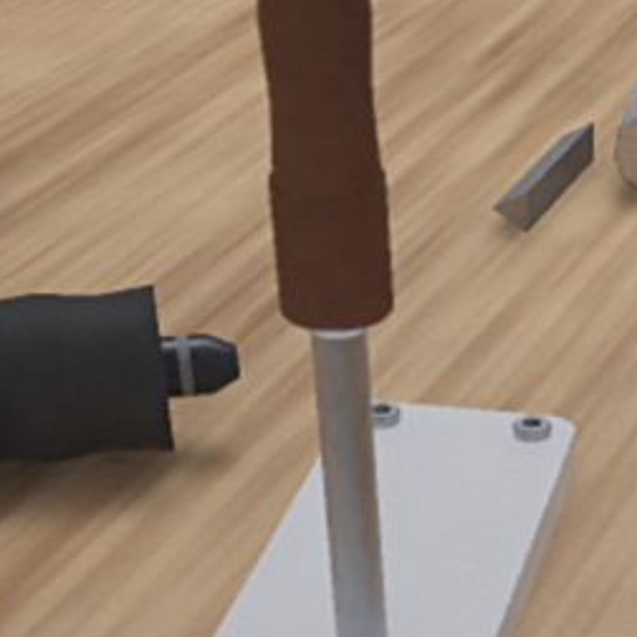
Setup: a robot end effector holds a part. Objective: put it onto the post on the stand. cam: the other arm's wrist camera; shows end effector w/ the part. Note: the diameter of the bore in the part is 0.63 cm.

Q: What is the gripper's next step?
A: Shift the part 21.3 mm away from the viewer. Then slide it straight on.
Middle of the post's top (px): [338, 325]
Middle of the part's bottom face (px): [337, 309]
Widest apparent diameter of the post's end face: 57 px
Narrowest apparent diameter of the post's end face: 24 px
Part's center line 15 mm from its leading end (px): [325, 150]
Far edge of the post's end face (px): [337, 313]
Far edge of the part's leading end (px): [335, 286]
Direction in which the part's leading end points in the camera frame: [-0.03, 0.81, 0.58]
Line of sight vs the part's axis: 65.6°
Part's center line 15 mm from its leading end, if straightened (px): [325, 150]
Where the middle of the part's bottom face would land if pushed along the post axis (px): [346, 421]
